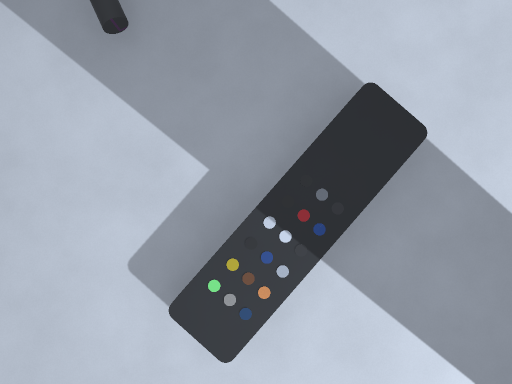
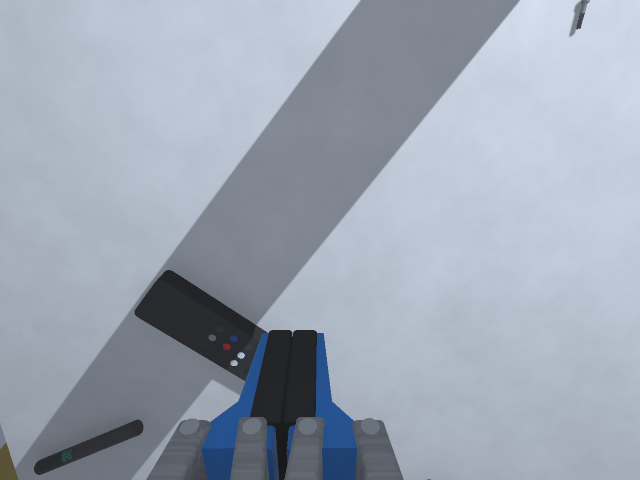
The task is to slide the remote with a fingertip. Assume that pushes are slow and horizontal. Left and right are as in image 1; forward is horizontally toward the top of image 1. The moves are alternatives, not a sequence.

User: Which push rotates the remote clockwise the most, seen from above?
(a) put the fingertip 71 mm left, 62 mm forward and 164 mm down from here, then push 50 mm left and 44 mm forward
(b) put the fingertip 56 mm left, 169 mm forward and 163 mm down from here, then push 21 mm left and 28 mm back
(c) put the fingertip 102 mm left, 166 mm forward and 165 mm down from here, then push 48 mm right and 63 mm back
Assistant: (c)
